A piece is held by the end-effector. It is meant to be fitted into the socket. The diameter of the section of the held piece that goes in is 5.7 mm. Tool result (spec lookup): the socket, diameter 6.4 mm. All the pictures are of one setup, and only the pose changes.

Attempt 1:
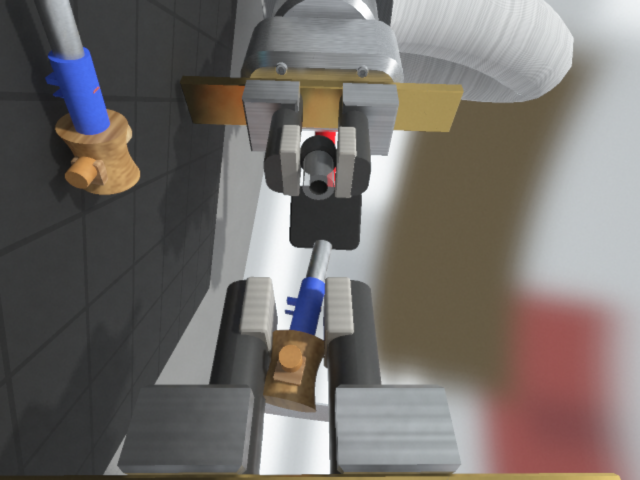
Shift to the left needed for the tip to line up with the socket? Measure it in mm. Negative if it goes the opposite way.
1.4

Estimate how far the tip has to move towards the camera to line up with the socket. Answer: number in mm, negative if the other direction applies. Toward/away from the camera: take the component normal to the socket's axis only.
0.6
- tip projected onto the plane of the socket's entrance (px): [322, 189]
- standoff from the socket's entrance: 26.9 mm

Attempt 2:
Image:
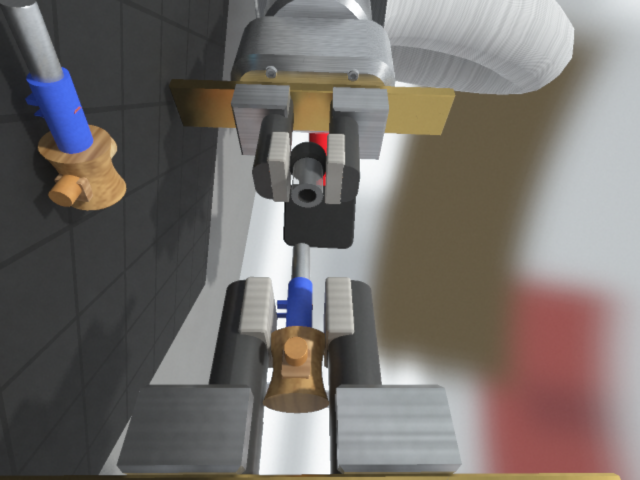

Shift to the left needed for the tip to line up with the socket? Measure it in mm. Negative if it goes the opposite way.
-1.3

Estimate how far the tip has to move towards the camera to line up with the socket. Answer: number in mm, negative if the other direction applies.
0.1
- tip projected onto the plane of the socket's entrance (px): [303, 196]
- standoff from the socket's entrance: 24.4 mm

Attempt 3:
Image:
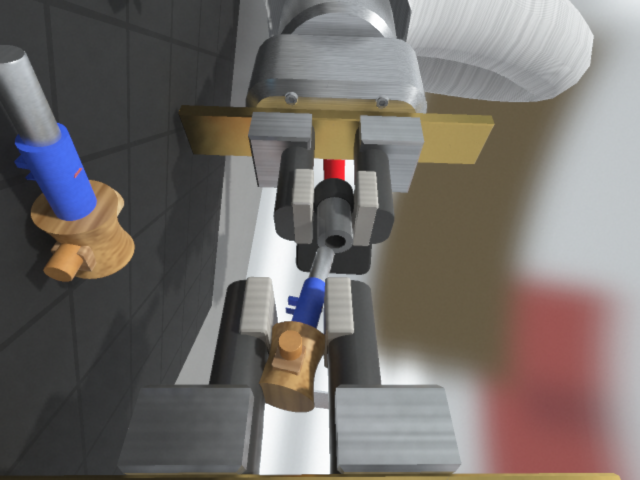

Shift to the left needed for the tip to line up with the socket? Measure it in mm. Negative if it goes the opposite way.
-3.1

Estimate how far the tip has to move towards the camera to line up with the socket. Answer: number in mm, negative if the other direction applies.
0.9
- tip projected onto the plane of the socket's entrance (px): [325, 244]
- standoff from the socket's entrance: 3.4 mm

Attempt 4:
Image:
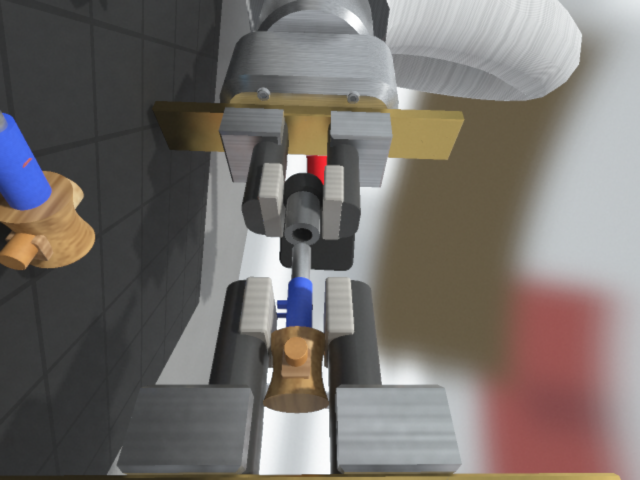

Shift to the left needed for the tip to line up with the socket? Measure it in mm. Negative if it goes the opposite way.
0.0

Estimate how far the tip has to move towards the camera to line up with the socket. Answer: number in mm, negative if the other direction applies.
0.0
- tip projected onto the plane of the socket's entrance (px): [302, 235]
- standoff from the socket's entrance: 5.6 mm

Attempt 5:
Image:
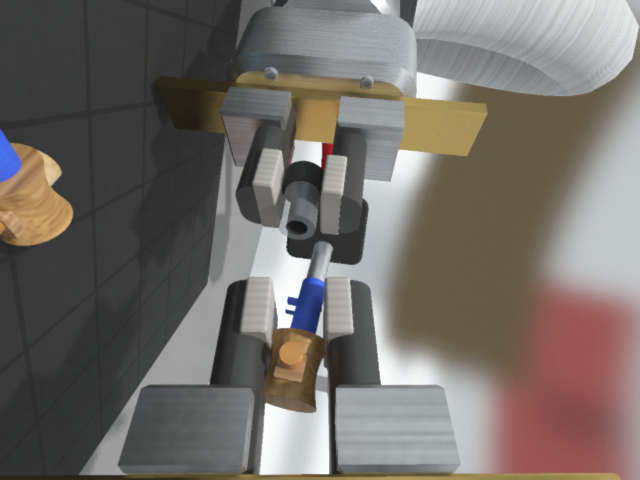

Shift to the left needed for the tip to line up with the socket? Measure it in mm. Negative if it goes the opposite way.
9.1

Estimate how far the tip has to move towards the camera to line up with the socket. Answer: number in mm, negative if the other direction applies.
4.3
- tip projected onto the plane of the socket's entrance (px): [324, 240]
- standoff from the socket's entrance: 2.4 mm

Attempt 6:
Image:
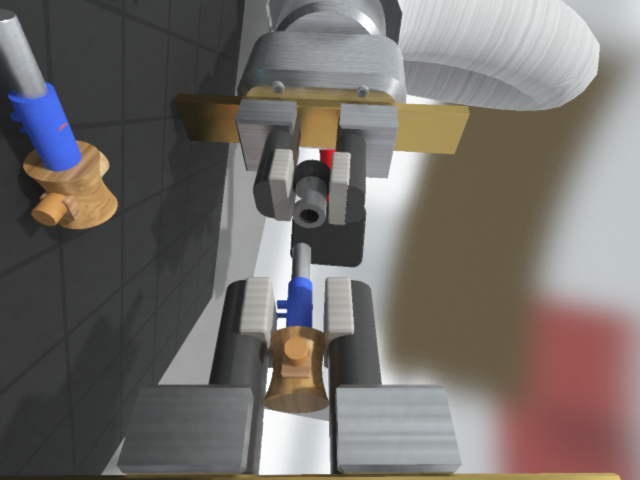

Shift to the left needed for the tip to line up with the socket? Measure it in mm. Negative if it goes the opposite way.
-1.3
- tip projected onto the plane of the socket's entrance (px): [305, 216]
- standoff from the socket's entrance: 14.6 mm

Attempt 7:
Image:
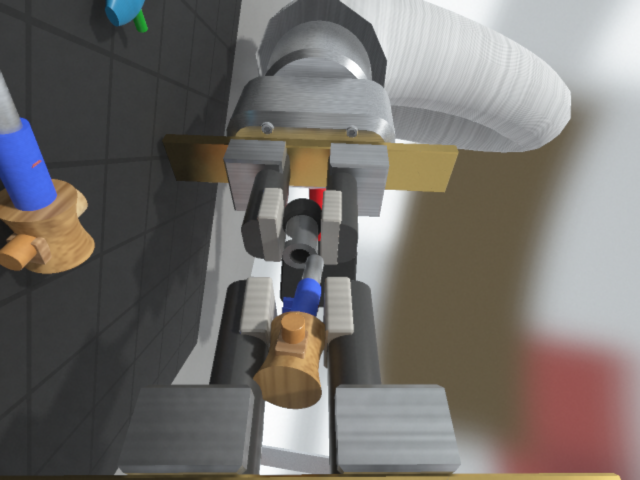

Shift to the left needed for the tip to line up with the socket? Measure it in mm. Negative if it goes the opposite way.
5.1

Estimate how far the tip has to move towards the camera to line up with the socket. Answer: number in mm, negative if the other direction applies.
0.1
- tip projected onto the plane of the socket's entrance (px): [315, 257]
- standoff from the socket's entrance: 1.7 mm

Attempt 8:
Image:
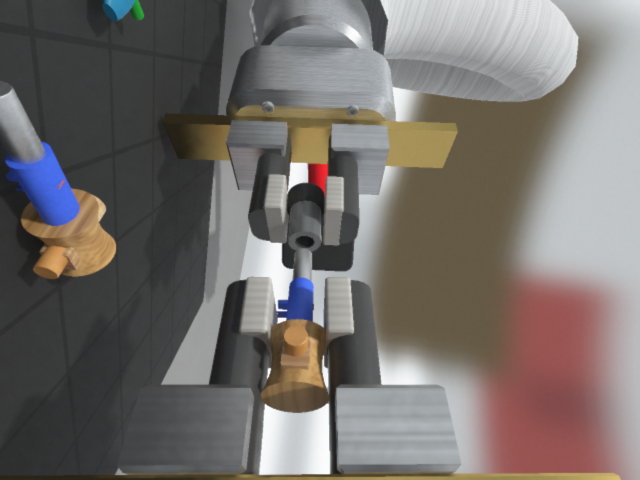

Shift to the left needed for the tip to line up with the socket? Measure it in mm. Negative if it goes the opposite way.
-0.4

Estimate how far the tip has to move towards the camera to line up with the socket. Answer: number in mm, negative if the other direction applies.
-5.4
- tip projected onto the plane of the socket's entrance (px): [304, 232]
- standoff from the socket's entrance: 9.5 mm
